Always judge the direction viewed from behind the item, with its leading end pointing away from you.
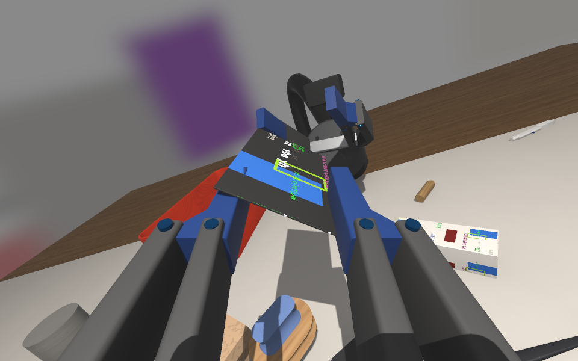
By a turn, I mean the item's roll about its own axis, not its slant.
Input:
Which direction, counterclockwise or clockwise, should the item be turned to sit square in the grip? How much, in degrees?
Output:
Counterclockwise, 23.1°
